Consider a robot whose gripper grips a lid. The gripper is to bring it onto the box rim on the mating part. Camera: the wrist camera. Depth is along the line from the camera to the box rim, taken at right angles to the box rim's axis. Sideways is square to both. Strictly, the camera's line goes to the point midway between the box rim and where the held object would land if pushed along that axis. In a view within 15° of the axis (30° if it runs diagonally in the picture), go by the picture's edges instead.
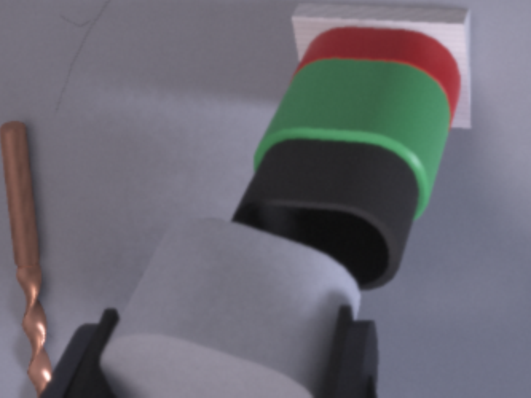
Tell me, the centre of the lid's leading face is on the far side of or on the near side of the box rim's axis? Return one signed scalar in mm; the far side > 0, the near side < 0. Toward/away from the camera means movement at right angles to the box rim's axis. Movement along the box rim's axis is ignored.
2.3
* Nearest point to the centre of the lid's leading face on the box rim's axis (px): [300, 281]

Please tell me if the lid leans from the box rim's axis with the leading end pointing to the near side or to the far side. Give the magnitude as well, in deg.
Near side, 4.6°

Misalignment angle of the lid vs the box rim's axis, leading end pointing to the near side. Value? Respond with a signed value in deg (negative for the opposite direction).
4.6
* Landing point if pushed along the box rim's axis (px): [275, 243]

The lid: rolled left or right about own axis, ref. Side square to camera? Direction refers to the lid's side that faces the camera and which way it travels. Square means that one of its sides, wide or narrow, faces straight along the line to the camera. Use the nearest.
Left
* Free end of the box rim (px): [314, 246]

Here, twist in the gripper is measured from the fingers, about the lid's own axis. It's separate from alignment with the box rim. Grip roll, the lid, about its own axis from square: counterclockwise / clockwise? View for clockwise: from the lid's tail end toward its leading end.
Clockwise

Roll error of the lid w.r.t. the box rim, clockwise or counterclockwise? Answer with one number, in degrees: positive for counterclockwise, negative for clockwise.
-21.1

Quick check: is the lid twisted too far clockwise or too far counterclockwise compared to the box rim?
clockwise
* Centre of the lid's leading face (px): [260, 277]
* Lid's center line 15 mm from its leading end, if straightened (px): [220, 367]
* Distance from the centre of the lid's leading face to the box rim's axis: 5.7 mm
